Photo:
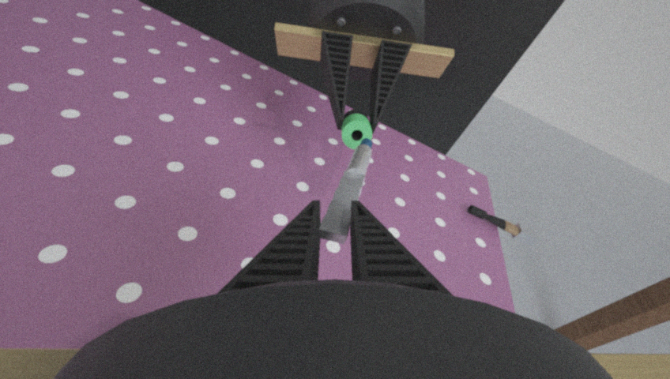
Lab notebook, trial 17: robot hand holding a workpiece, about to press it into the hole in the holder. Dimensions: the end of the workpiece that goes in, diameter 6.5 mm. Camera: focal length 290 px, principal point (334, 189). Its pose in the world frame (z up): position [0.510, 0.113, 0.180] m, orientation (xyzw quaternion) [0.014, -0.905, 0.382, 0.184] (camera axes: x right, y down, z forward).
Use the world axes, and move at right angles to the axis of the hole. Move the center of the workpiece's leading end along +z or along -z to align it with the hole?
-z
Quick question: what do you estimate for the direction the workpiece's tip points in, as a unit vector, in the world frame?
[-0.40, -0.91, -0.12]
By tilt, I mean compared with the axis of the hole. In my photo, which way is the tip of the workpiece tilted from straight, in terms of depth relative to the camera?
Away from the camera
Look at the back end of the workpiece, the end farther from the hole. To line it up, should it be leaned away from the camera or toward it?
Away
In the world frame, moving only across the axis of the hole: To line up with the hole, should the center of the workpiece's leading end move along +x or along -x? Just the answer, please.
+x
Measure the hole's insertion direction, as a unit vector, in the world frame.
[-0.20, -0.96, -0.20]
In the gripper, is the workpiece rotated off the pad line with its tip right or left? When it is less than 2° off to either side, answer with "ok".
Right
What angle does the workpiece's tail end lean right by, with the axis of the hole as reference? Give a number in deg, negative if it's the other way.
-12
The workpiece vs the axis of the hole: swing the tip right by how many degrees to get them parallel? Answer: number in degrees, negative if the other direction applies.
-12
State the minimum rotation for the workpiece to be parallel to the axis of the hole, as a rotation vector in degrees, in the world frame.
[4, -3, 12]
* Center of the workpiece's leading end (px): (366, 143)
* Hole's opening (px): (357, 135)
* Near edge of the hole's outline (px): (355, 129)
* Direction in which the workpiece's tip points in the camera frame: [0.23, -0.50, 0.84]
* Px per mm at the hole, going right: 1.7
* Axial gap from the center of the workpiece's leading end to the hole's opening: 13.9 mm
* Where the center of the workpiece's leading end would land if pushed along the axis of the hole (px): (364, 134)
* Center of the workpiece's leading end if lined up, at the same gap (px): (358, 144)
